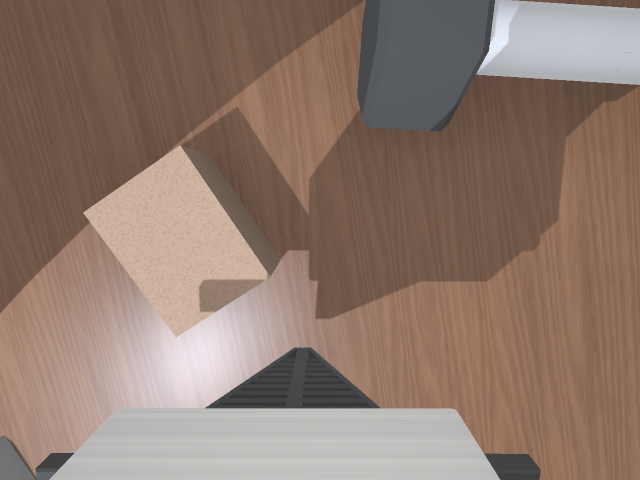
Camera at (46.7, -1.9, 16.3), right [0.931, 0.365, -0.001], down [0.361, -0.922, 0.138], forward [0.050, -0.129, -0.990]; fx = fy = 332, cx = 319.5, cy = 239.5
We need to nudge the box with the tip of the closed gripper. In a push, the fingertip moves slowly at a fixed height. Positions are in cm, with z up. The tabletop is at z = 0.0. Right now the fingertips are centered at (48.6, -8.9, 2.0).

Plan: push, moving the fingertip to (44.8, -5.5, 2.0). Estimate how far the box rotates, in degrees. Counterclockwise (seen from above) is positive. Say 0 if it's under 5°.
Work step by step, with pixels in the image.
The push goes from (302, 352) to (249, 254).
In the image, it goes mostly up.
The center of mass is at (194, 239).
The push's line passes right of the center of mass.
Pushing up, right of the center of mass, turns it counterclockwise.
Answer: 14

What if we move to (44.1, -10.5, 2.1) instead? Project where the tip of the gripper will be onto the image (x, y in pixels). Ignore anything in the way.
(198, 349)

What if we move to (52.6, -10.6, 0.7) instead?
(365, 396)

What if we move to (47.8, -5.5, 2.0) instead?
(315, 278)

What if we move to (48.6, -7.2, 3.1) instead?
(316, 328)
